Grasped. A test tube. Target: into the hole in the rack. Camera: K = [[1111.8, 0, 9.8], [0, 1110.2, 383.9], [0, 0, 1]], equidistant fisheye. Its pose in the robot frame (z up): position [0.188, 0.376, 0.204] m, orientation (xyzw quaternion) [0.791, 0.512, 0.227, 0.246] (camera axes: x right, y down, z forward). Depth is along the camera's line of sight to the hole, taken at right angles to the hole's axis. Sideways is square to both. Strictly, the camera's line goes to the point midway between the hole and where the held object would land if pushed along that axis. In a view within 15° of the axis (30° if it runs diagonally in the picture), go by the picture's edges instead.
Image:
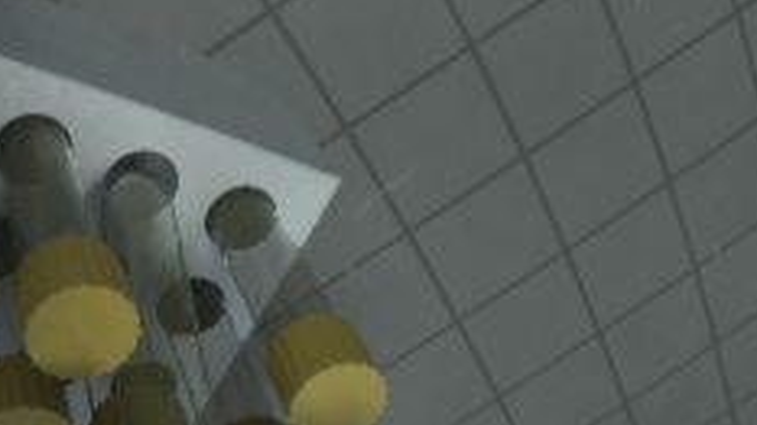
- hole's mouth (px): [140, 184]
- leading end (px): [131, 178]
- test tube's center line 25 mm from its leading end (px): [145, 266]
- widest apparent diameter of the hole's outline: 78 px
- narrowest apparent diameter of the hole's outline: 67 px
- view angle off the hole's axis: 31°
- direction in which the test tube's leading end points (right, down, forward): [0.01, -0.67, 0.75]
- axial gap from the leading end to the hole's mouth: 1.8 mm
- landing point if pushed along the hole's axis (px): [129, 173]
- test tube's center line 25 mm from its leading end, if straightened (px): [165, 258]
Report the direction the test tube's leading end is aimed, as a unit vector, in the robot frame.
[-0.01, 0.13, -0.99]
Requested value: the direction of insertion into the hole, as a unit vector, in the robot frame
[0.00, 0.00, -1.00]
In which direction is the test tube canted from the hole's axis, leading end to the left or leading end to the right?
right
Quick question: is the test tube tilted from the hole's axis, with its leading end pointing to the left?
no
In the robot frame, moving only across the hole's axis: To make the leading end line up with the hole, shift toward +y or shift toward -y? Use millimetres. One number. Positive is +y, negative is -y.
1.1
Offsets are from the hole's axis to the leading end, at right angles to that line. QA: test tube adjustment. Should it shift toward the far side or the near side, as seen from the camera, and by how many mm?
Far side, 2.9 mm
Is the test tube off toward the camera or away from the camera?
toward the camera
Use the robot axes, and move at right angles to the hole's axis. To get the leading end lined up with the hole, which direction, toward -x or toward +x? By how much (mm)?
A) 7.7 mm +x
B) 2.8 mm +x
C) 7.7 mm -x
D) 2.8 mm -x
B
